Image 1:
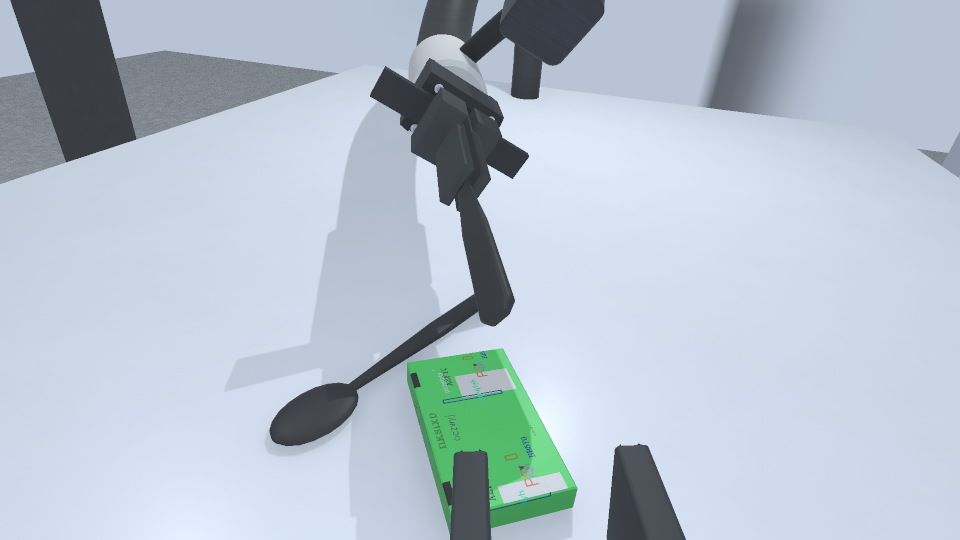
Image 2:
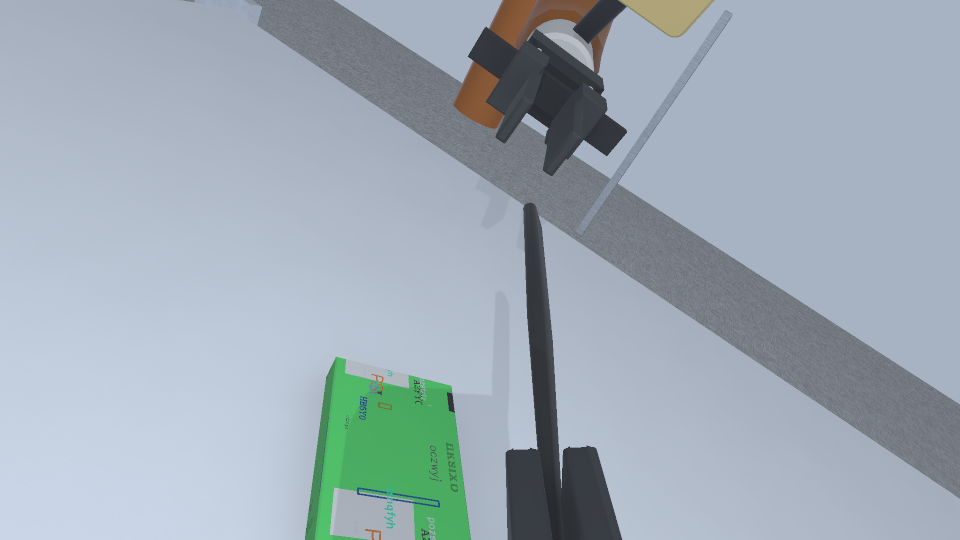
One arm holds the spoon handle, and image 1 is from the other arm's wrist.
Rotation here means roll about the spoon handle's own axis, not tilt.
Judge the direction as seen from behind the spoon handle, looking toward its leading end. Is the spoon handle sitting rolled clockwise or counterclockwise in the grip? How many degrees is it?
Counterclockwise, 15°
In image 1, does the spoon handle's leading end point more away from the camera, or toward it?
Toward
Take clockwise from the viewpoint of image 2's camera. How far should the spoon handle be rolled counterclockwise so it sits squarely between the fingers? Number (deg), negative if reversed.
-15
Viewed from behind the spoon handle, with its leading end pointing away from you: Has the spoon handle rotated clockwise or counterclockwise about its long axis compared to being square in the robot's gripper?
Counterclockwise
